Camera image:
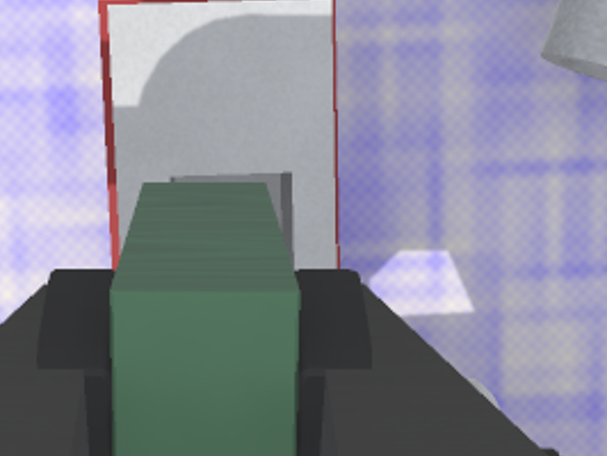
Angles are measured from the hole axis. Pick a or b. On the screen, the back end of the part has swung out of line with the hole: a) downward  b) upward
a

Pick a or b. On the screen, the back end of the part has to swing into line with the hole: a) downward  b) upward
b

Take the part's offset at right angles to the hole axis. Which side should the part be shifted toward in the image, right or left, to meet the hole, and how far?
Right, 4 mm

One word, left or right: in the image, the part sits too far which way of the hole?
left

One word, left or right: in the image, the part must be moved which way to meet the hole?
right

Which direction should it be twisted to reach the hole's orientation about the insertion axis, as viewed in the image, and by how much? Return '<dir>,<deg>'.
counterclockwise,2
